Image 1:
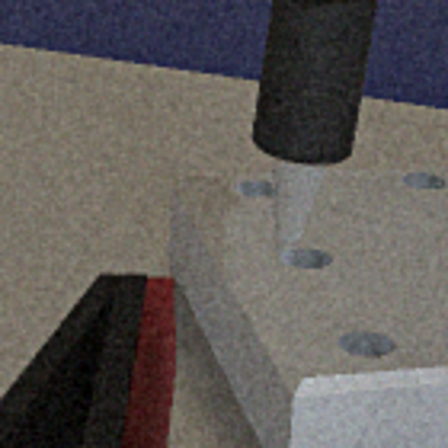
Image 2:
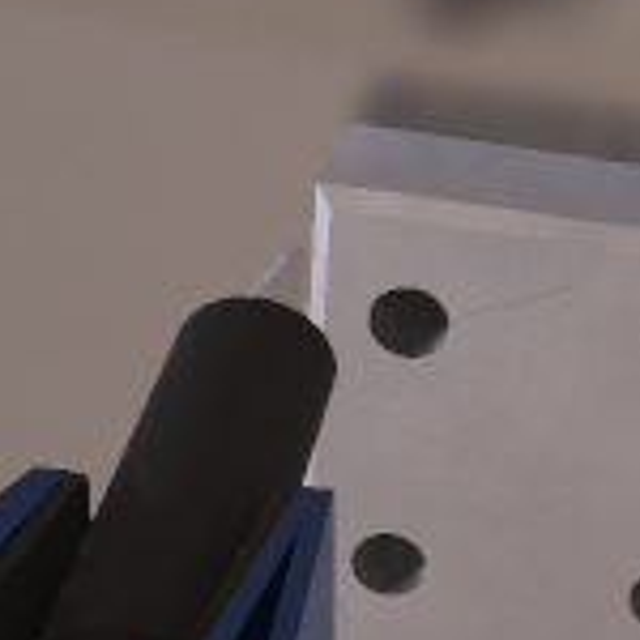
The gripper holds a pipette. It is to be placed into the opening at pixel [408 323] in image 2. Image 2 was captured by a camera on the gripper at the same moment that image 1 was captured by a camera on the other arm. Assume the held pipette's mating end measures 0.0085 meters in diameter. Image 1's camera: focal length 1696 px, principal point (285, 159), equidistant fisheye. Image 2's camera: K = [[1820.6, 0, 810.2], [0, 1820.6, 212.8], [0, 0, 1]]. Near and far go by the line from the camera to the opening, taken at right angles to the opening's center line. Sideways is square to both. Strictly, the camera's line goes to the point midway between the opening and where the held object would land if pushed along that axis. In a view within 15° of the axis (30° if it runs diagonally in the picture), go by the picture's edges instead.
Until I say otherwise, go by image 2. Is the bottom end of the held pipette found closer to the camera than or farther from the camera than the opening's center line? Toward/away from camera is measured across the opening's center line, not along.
closer
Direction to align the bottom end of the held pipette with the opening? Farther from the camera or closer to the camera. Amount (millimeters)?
farther, 13 mm
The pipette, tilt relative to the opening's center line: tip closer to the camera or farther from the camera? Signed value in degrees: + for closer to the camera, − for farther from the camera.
5
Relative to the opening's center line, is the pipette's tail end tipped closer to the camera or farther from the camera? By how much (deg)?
farther, 5°
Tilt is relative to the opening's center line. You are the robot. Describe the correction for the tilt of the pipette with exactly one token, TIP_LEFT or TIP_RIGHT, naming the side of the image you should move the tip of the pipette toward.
TIP_RIGHT
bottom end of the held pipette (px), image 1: (282, 264)
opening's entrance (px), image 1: (366, 343)
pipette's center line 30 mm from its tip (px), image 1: (315, 60)
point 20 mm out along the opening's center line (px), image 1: (376, 223)
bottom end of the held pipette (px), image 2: (298, 252)
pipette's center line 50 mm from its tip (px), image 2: (156, 620)
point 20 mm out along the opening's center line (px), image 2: (371, 419)
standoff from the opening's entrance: 18 mm
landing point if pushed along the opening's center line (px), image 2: (339, 175)
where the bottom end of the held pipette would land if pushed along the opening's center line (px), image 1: (275, 377)
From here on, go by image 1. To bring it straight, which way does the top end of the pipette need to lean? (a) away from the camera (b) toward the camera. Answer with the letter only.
b
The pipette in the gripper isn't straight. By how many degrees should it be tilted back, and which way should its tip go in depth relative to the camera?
4°, tip away from the camera
